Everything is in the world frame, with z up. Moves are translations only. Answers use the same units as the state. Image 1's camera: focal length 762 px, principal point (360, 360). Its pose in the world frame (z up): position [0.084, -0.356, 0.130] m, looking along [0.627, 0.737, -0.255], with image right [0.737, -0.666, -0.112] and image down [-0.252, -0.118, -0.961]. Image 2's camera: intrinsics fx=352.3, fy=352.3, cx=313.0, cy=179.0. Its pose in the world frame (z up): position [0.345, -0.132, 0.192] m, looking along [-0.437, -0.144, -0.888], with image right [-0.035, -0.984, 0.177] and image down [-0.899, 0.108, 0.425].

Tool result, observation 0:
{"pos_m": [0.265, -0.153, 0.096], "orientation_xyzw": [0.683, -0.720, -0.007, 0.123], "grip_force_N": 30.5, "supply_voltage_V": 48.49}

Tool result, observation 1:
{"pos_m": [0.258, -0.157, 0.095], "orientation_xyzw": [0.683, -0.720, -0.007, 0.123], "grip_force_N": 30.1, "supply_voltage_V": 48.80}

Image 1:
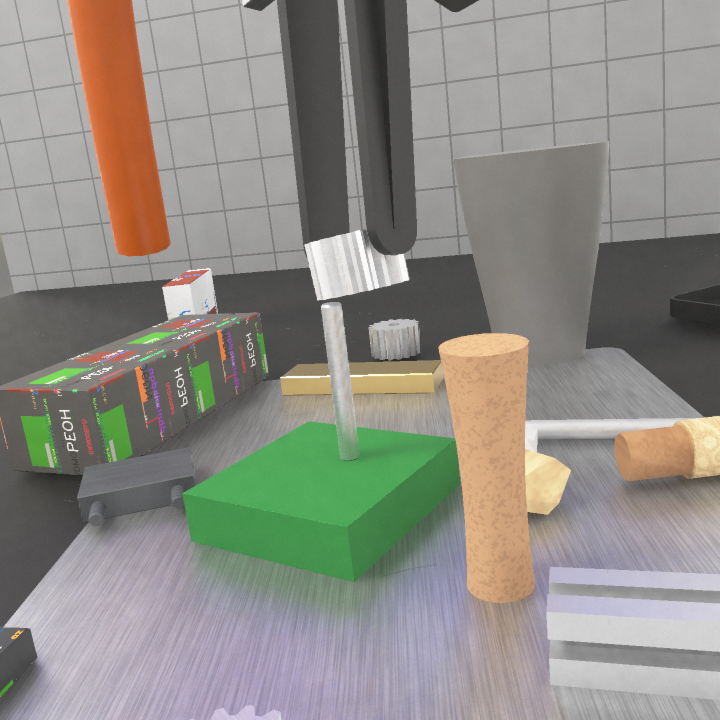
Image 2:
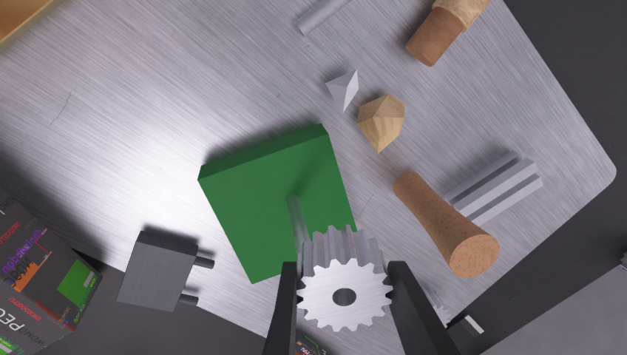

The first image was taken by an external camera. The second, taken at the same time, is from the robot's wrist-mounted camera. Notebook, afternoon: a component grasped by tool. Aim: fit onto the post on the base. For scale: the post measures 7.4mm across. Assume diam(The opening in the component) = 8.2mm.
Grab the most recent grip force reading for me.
30.1 N
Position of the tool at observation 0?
[0.265, -0.153, 0.096]
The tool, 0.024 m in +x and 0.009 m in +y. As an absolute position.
[0.282, -0.148, 0.095]
